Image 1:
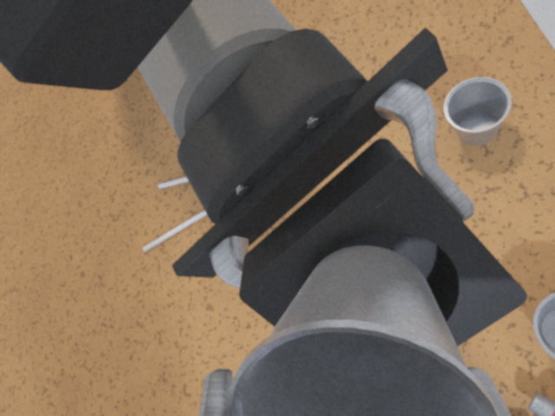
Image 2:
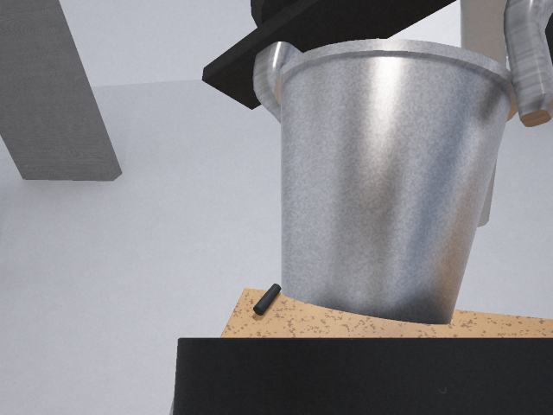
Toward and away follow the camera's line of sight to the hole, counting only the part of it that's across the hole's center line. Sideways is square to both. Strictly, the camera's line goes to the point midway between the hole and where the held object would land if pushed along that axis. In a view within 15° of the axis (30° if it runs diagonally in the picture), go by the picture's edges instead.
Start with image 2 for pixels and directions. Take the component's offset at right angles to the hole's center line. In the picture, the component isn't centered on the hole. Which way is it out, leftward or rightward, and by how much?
Rightward, 3 mm

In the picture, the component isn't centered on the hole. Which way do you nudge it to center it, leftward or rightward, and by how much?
Leftward, 3 mm

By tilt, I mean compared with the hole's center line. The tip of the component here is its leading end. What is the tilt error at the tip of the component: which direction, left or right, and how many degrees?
Left, 11°

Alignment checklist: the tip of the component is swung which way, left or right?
left

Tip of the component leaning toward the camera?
No

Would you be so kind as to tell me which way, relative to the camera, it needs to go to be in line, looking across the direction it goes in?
Away from the camera
